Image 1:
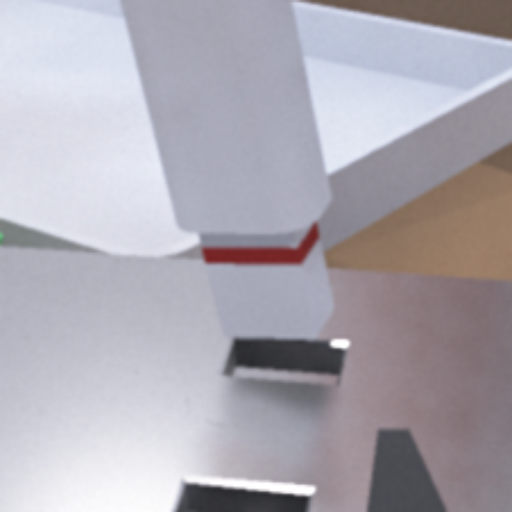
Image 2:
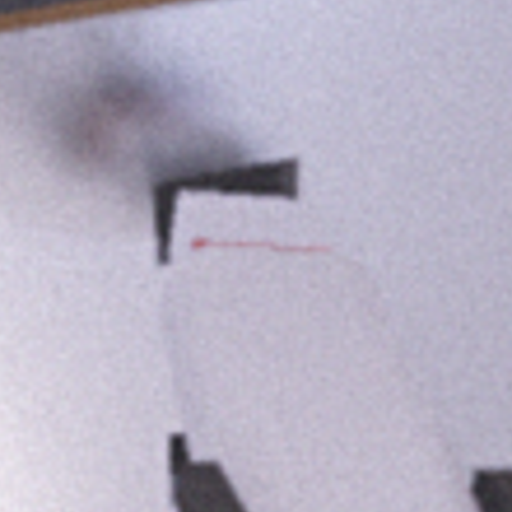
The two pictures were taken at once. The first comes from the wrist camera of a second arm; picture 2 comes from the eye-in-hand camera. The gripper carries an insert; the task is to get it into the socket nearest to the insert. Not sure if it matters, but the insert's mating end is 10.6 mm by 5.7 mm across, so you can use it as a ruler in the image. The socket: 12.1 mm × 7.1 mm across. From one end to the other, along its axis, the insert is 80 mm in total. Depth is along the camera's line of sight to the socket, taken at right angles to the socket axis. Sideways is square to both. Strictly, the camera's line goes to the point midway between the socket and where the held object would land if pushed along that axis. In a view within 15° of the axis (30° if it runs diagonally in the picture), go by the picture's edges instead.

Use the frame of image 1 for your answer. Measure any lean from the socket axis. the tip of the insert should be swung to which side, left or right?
left
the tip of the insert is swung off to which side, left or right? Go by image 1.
right
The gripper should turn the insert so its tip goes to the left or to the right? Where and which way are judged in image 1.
So the tip goes to the left.
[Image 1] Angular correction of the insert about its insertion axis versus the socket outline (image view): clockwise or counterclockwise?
counterclockwise
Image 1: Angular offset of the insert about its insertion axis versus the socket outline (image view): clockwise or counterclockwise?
clockwise
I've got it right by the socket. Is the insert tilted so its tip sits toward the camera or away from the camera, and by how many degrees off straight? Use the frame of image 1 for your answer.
Tip toward the camera, 3°
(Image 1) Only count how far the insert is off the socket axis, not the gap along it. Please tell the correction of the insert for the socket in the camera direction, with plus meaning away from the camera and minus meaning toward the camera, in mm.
-1 mm
